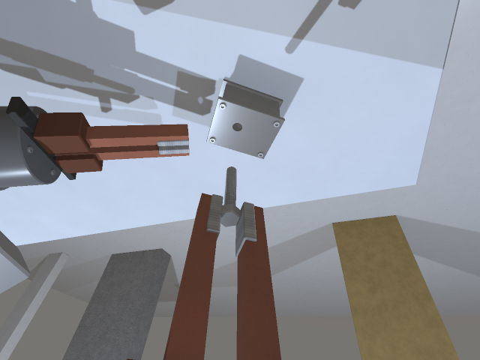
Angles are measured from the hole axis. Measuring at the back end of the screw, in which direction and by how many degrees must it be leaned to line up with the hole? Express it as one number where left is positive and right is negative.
+3°

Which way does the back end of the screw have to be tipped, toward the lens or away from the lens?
Away from the lens
